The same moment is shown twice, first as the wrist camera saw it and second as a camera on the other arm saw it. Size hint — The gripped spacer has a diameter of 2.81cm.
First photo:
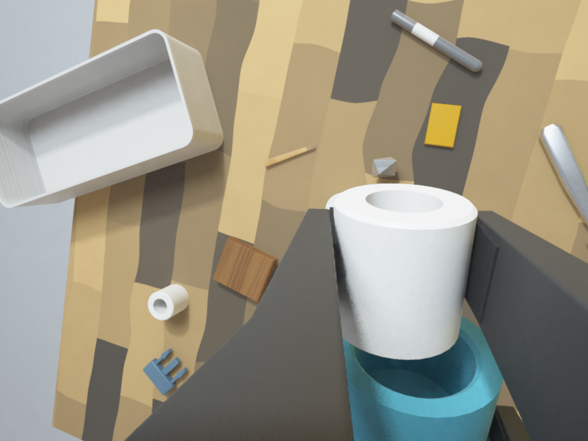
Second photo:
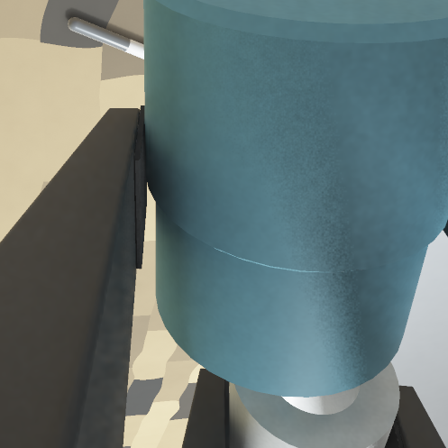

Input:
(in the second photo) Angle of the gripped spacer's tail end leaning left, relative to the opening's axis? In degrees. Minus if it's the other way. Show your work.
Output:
Leading end at (313, 372)
20 mm back along its center line: (299, 435)
If it were straight, that would be at (300, 444)
The difference has a component of 1.9 px left
At about 5.59 px/mm, that's 1.9 / 5.59 = 0.3 mm
Its tail end leans asin(0.3 / 20) = 1° that way, so its leading end points right
Final answer: 1
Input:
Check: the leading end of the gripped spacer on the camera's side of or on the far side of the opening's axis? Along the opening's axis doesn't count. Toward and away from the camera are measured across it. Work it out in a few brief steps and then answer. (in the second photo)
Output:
The second photo: leading end at (313, 372), opening at (276, 291)
The first photo: leading end at (392, 318), opening at (413, 347)
Let g be the gap along the axis, d the offset away from the second photo's camera, and s the offset to the right in the second photo
s ≈ 8.1 mm
In the second photo it looks 12.1 mm out along the axis: 0.73 g - 0.68 d + 0.03 s = 12.1
In the first photo it looks 5.1 mm out along the axis: 0.76 g + 0.57 d - 0.32 s = 5.1
Solving: g = 12.9 mm, d = -3.6 mm
Final answer: Camera's side
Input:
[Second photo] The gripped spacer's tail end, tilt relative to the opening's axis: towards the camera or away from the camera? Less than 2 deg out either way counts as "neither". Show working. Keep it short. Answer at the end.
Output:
Leading end at (313, 372)
20 mm back along its center line: (299, 435)
If it were straight, that would be at (300, 444)
The difference has a component of 8.3 px away from the camera
At about 4.76 px/mm, that's 8.3 / 4.76 = 1.7 mm
Its tail end leans asin(1.7 / 20) = 5° that way, so its leading end points towards the camera
Final answer: Away
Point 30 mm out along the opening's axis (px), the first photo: (429, 241)
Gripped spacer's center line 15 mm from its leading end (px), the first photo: (398, 258)
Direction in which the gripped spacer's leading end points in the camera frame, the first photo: [0.01, 0.94, 0.34]
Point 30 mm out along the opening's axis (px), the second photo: (261, 406)
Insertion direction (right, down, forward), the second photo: [0.00, -0.88, -0.48]
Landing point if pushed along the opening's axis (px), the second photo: (323, 318)
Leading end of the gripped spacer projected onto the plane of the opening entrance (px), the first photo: (387, 361)
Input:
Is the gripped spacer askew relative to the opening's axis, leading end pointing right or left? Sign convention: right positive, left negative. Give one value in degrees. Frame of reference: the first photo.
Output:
1
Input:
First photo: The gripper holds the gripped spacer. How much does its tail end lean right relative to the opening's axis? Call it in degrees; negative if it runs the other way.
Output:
-1
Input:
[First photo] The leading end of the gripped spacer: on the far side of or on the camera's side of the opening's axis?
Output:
Camera's side
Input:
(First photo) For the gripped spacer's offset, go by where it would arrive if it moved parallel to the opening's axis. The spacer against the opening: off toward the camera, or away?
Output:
toward the camera
